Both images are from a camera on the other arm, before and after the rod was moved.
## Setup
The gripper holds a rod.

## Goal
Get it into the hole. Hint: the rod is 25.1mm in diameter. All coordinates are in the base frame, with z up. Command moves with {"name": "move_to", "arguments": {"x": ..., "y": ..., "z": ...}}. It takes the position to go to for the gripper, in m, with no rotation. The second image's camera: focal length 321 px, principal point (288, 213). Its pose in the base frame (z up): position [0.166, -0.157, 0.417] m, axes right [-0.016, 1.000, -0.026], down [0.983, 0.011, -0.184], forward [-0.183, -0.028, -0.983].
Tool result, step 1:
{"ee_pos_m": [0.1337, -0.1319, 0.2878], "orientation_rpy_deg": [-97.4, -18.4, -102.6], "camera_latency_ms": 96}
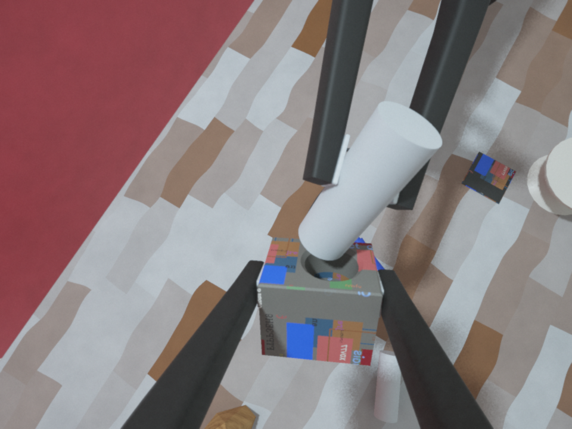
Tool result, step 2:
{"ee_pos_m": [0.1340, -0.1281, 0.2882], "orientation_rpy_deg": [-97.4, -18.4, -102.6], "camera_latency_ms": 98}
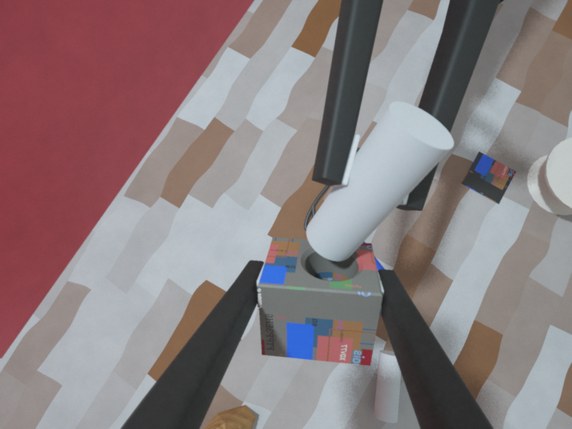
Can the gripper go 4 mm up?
{"name": "move_to", "arguments": {"x": 0.1340, "y": -0.1281, "z": 0.2922}}

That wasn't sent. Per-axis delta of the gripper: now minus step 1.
[0.0003, 0.0038, 0.0004]
